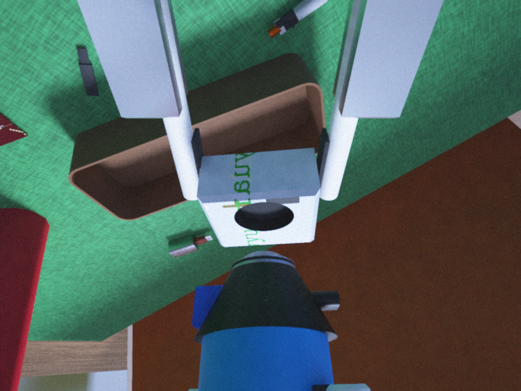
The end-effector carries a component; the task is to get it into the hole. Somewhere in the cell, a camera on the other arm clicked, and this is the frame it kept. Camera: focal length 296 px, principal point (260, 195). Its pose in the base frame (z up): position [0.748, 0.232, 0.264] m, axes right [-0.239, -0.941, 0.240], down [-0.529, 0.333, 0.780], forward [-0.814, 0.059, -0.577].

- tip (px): (263, 257)
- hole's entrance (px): (264, 217)
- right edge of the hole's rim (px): (294, 217)
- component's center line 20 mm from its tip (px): (264, 316)
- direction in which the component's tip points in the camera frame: [-0.02, -0.84, 0.55]
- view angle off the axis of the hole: 61°
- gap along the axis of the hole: 21 mm
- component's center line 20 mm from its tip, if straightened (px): (264, 316)
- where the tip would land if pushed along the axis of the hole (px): (262, 207)
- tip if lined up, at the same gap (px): (265, 265)
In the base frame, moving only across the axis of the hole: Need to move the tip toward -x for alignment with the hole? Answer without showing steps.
yes
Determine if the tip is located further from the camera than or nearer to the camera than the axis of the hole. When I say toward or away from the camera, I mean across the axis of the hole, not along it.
nearer
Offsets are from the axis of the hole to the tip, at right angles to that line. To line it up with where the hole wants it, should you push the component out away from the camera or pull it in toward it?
Push out
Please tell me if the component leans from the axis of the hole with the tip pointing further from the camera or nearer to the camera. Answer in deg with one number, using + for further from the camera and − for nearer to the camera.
0
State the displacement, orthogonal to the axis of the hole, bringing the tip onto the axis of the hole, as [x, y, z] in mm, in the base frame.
[-8.8, 1.2, -0.3]
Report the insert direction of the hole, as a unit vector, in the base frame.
[0.00, -0.23, -0.97]
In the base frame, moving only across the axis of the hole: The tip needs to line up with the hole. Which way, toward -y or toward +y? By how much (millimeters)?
+y, 1 mm
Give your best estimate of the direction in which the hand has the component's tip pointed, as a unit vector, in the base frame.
[0.00, -0.23, -0.97]
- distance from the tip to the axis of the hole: 9 mm
